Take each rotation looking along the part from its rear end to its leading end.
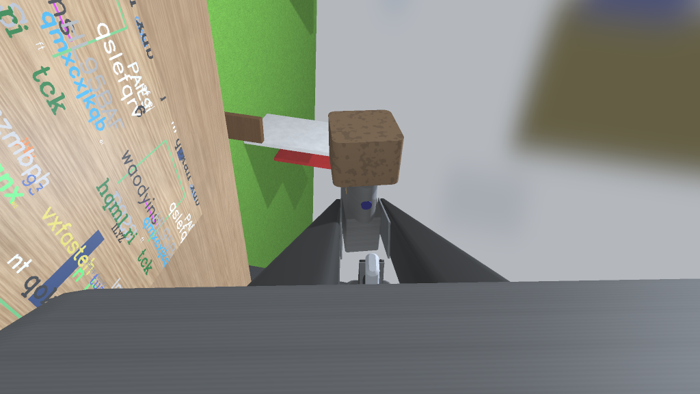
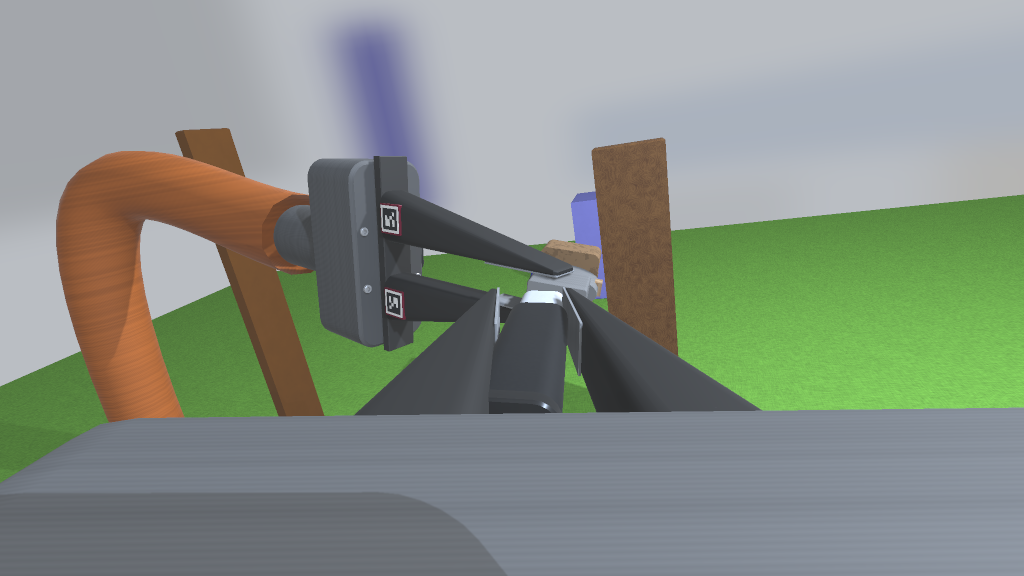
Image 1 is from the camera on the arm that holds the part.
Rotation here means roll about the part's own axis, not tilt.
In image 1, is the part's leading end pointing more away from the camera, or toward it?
away
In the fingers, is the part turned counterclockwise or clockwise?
counterclockwise
